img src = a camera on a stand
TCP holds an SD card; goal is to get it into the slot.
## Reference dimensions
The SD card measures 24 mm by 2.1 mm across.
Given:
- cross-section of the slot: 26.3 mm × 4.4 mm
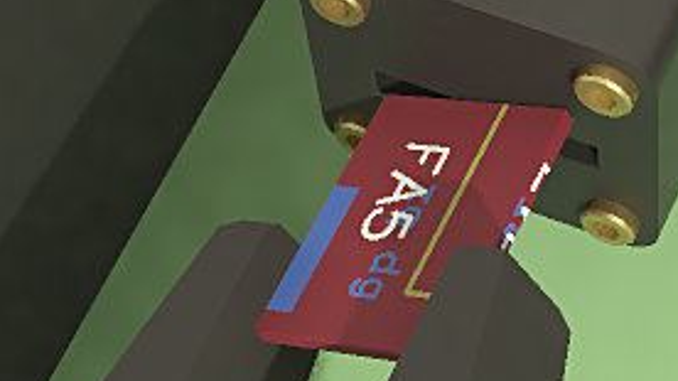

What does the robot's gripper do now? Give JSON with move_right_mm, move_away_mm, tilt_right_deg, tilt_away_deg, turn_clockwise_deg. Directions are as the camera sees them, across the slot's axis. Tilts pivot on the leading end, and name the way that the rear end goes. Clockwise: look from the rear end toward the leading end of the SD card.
{"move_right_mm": 1.2, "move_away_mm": 2.8, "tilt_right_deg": 0, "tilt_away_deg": 0, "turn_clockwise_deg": 24}
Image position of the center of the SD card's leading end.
(479, 106)
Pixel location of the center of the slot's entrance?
(483, 120)
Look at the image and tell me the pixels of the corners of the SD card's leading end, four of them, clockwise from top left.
(387, 92), (567, 108), (575, 120), (395, 104)
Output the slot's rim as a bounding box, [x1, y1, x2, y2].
[372, 71, 595, 169]
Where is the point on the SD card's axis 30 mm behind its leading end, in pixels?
(356, 334)
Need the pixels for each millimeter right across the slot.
9.2
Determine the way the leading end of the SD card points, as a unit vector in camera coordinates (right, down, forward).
[0.39, -0.77, 0.50]
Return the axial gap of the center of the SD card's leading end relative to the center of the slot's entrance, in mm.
0.2 mm
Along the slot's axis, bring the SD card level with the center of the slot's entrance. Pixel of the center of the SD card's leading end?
(480, 104)
